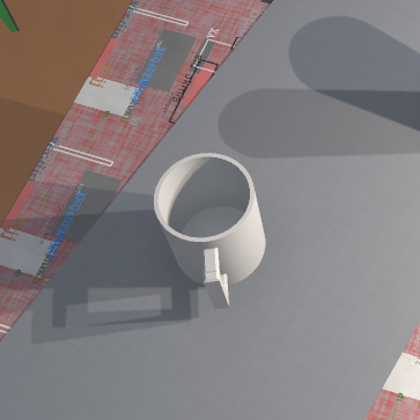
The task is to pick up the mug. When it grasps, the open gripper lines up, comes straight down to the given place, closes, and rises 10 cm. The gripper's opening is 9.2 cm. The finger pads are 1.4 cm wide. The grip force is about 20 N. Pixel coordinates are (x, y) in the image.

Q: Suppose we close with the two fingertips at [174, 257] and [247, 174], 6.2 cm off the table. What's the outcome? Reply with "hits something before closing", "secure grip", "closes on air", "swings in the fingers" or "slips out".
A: secure grip
